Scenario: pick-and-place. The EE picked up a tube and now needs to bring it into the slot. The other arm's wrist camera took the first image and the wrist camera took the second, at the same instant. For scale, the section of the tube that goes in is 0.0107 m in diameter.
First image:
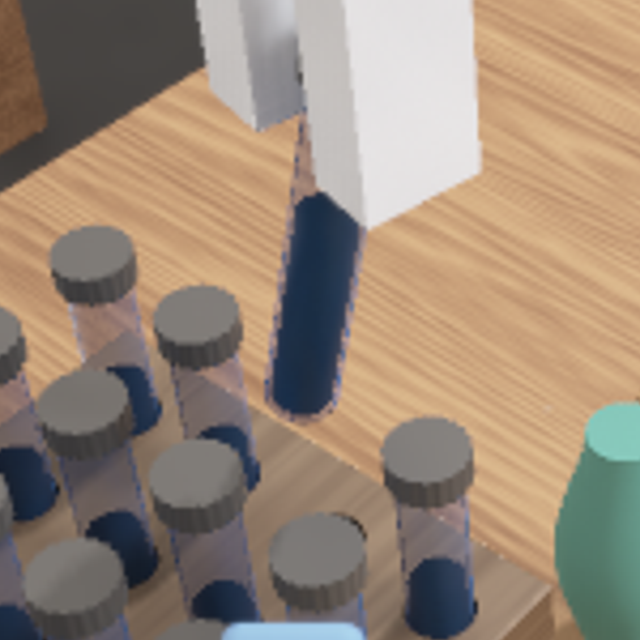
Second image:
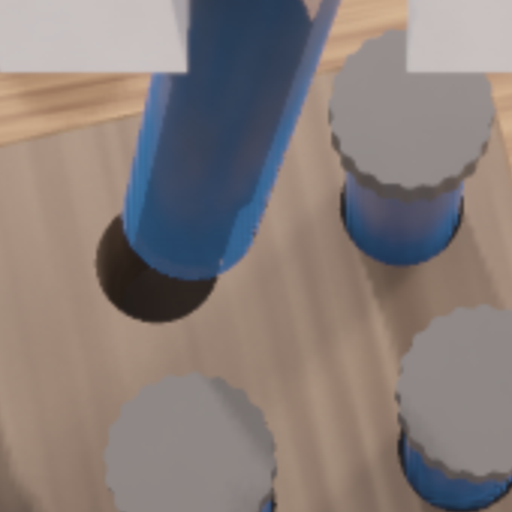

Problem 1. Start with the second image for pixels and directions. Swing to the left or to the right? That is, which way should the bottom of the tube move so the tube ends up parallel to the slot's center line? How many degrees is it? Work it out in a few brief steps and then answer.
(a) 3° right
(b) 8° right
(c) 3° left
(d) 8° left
Bottom at (189, 218)
30 mm back along its center line: (232, 70)
If it were straight, that would be at (165, 126)
The difference has a component of 65.5 px to the right
At about 14.8 px/mm, that's 65.5 / 14.8 = 4.4 mm
Its top leans asin(4.4 / 30) = 8° that way, so its bottom points to the left
Answer: b

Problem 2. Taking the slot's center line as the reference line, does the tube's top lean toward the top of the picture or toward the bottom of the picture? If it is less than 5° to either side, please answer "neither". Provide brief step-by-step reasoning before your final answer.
Bottom at (189, 218)
30 mm back along its center line: (232, 70)
If it were straight, that would be at (165, 126)
The difference has a component of 58.7 px toward the top of the picture
At about 14.33 px/mm, that's 58.7 / 14.33 = 4.1 mm
Its top leans asin(4.1 / 30) = 8° that way, so its bottom points toward the bottom of the picture
Answer: up

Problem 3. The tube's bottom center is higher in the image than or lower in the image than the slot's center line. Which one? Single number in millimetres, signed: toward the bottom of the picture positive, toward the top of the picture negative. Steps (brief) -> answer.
Bottom at (189, 218), slot at (158, 261)
Gap along the axis ≈ 40.2 mm
Pushed straight in, it lands at (213, 308)
Its miss has a component of 46.9 px toward the bottom of the picture
Scale that way ≈ 10.68 px/mm
Offset = 46.9 / 10.68 = 4.4 mm
Answer: +4.4
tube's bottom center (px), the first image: (300, 398)
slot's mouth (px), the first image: (330, 540)
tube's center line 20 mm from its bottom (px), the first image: (315, 304)
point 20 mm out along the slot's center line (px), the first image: (318, 457)
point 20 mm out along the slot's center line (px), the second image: (142, 216)
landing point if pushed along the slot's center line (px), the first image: (325, 573)
